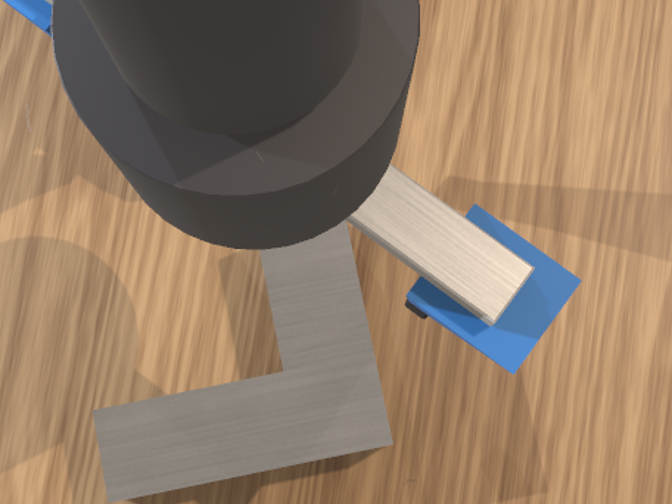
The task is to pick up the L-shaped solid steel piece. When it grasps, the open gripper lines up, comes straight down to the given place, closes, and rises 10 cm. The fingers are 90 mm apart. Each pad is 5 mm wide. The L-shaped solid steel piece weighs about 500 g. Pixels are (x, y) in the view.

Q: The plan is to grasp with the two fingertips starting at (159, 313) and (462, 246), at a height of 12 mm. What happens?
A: It's held firmly, and lifts cleanly.
